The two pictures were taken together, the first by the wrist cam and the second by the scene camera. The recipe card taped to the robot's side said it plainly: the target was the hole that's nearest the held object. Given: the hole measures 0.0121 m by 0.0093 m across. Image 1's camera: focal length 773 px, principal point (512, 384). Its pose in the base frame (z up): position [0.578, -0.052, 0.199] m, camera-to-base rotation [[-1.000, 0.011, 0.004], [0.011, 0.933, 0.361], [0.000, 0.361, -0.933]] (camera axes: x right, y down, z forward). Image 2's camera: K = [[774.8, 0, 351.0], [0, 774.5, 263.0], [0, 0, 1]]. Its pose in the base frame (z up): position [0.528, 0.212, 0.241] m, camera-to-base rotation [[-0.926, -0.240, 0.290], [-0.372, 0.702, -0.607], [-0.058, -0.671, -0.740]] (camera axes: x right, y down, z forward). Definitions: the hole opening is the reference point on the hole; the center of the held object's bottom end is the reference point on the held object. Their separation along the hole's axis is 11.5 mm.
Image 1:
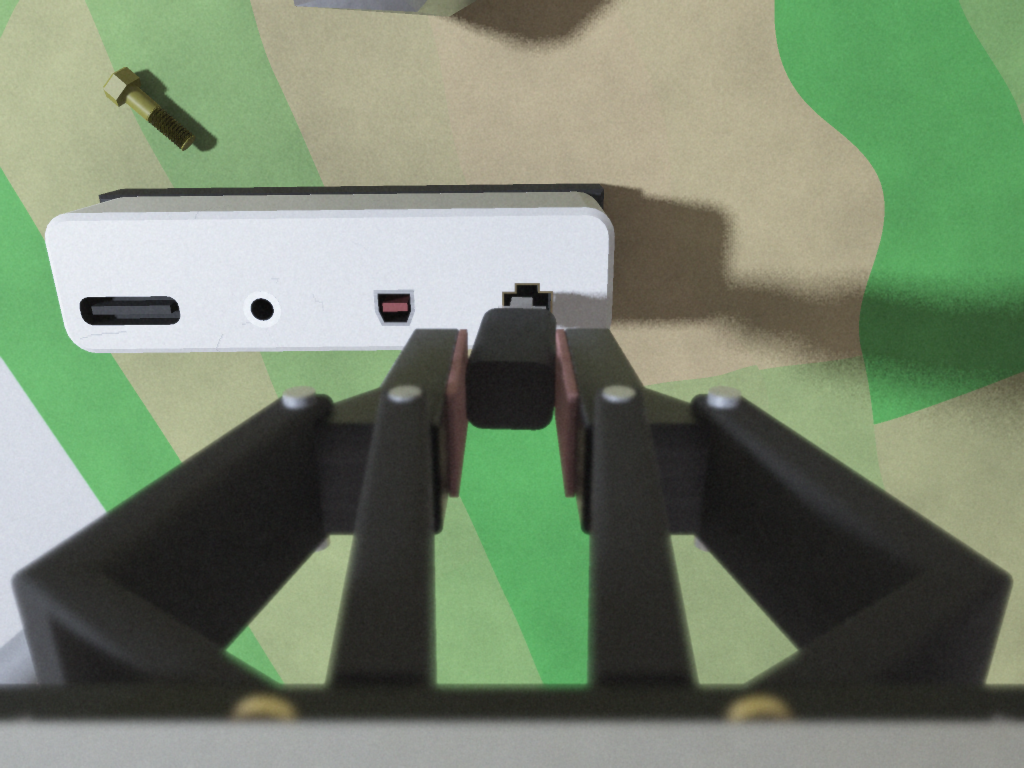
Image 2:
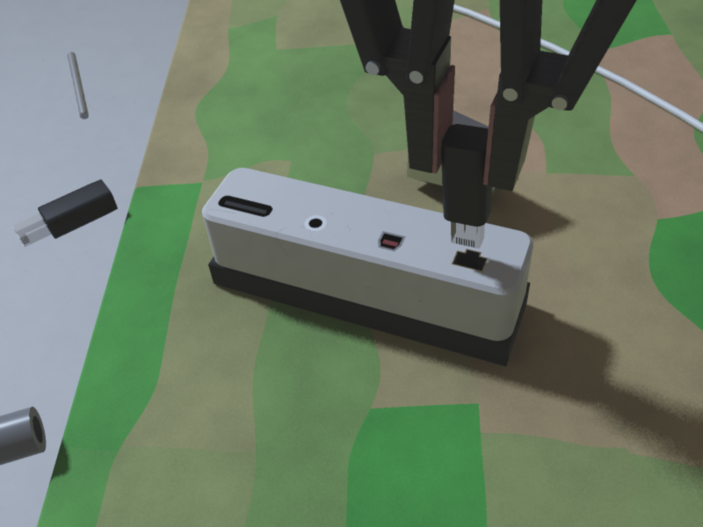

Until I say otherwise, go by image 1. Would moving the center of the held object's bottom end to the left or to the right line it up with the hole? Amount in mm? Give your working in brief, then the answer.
Tip at (522, 318), hole at (527, 306)
Gap along the axis ≈ 11.5 mm
Pushed straight in, it lands at (521, 306)
Its miss has a component of 5.6 px to the left
Scale that way ≈ 3.86 px/mm
Offset = 5.6 / 3.86 = 1.5 mm
So: 1.5 mm right
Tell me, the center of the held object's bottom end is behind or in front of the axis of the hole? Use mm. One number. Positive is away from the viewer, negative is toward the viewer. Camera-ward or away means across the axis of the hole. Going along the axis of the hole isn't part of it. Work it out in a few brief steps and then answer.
Image 1: tip at (522, 318), hole at (527, 306)
Image 2: tip at (467, 240), hole at (469, 261)
Let g be the gap along the axis, d the offset away from image 1's camera, and s the offset to the right in image 1
s ≈ -1.5 mm
In image 1 it looks 2.9 mm out along the axis: 0.27 g + 0.96 d + 0.01 s = 2.9
In image 2 it looks 8.1 mm out along the axis: 0.67 g - 0.73 d - 0.13 s = 8.1
Solving: g = 11.6 mm, d = -0.2 mm
So: -0.2
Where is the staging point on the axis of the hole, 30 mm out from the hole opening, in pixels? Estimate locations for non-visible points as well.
(529, 342)
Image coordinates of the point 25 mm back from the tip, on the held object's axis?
(516, 351)
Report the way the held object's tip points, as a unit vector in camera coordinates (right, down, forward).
[0.06, -0.36, 0.93]
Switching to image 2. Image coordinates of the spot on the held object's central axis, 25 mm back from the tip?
(467, 193)
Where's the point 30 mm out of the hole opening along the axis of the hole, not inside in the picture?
(474, 207)
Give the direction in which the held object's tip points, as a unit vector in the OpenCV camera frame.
[0.11, 0.69, 0.72]
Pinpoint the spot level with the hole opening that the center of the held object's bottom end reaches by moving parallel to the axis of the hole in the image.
(466, 260)
